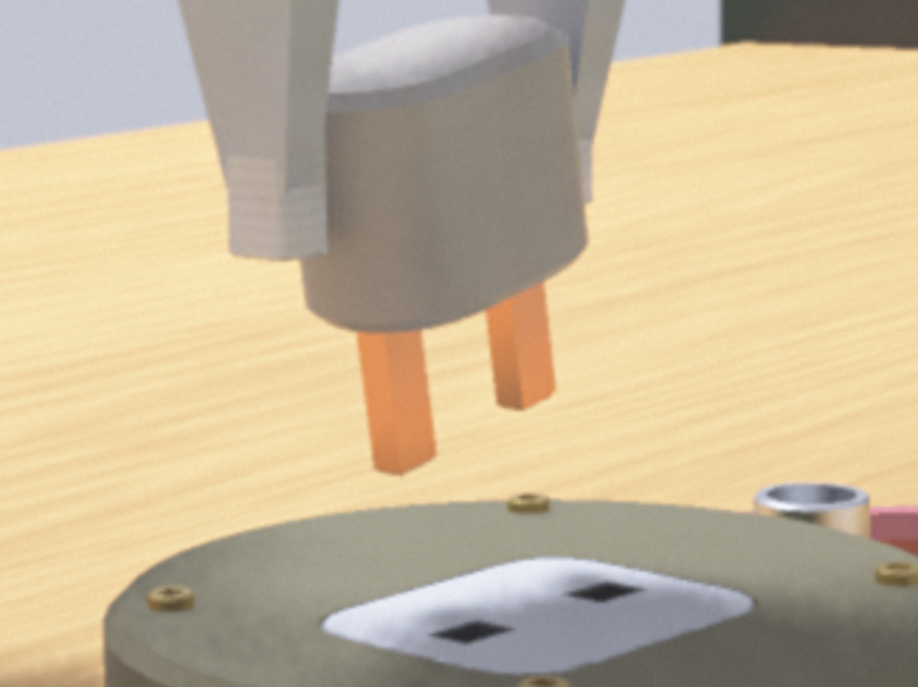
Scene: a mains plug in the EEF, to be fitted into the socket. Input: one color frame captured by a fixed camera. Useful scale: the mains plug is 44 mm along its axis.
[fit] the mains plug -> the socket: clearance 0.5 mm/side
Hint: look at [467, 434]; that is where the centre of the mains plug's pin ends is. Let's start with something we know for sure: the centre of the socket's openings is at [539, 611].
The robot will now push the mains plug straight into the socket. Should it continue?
No. Swing the mains plug's top 6° right and 8° to the far side, pivoting on its leading end. Turn it 3° clockwise, as seen from its top. Shift the mains plug 7.6 mm right and 16.5 mm to the near side. Then guide it straight in.
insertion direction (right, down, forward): [0.03, 0.99, 0.16]
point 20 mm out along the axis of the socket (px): [537, 430]
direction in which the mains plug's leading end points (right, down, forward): [0.14, 0.95, 0.29]
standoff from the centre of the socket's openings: 16.2 mm
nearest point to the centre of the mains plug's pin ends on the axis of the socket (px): [537, 465]
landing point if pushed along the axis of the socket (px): [470, 573]
